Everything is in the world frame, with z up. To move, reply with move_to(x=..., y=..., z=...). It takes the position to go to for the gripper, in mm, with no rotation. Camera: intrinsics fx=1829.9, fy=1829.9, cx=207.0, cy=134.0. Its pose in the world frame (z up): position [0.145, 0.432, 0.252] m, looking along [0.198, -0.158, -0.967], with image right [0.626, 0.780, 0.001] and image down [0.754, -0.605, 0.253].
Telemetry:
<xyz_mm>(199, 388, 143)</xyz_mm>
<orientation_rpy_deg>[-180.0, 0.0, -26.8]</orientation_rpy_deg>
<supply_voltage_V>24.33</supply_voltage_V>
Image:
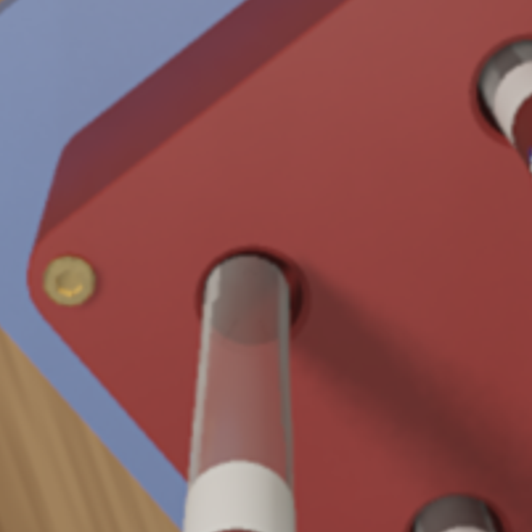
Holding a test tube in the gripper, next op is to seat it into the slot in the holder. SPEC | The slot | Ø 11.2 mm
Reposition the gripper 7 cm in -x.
move_to(x=129, y=388, z=143)
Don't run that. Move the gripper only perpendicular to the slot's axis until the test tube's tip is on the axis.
move_to(x=203, y=386, z=143)
